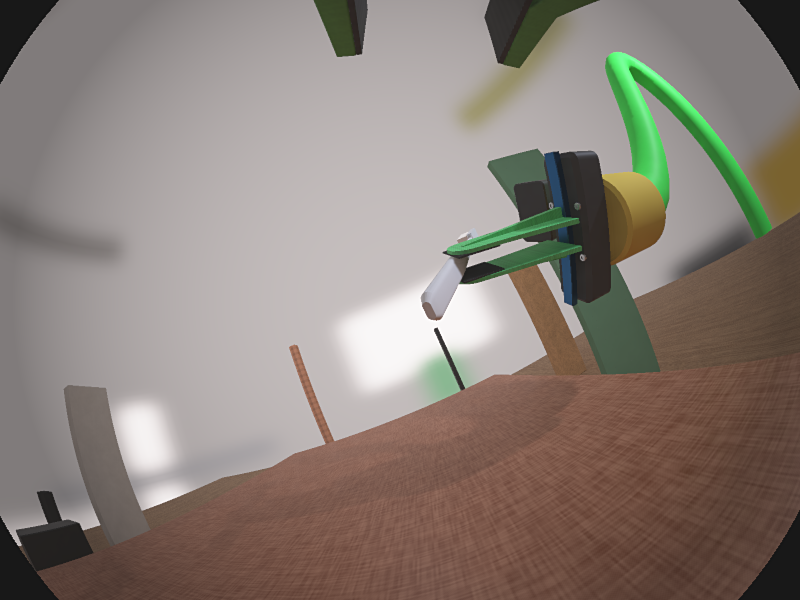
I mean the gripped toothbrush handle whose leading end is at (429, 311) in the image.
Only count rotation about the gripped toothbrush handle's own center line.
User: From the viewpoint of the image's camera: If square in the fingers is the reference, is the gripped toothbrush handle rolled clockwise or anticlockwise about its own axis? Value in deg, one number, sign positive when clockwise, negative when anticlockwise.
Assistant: -13
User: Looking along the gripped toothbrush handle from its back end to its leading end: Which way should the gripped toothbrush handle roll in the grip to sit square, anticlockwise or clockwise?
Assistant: anticlockwise
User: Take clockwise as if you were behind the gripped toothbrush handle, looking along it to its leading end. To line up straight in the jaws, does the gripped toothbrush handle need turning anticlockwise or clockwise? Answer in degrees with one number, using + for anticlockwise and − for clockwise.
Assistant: 13
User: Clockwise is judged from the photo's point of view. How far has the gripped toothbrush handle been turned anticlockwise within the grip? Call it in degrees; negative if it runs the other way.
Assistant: 13
